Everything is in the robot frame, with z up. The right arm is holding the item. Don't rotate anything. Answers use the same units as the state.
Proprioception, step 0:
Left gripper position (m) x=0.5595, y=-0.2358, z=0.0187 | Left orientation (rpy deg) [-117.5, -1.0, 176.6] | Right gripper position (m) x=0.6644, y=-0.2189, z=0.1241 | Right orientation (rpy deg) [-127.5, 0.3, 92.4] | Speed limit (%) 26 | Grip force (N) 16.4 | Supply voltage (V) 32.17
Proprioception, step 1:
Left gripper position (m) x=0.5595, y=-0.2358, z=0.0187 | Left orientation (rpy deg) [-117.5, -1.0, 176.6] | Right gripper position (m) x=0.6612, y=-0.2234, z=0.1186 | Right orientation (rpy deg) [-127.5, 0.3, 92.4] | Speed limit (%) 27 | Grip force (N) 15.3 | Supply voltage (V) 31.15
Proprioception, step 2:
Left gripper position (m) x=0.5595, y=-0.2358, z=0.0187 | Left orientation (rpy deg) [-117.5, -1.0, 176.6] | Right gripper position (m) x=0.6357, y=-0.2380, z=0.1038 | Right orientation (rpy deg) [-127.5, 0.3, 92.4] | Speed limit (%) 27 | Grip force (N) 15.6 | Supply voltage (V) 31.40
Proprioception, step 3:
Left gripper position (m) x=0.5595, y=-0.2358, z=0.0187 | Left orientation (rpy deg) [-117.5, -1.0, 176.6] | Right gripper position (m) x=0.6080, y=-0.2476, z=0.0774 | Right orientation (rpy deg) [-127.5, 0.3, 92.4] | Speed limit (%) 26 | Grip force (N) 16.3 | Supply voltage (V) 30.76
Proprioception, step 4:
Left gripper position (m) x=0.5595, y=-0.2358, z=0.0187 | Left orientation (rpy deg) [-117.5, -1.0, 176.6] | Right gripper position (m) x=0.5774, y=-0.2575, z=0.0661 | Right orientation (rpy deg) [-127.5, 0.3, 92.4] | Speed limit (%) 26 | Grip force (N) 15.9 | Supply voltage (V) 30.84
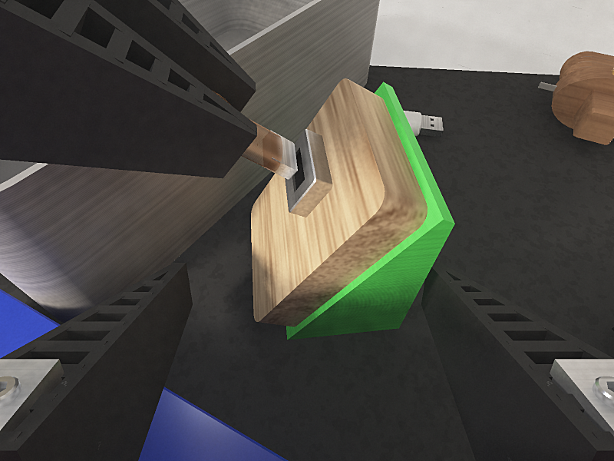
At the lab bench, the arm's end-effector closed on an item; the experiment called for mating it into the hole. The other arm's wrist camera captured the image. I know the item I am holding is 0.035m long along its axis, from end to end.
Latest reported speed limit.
26%
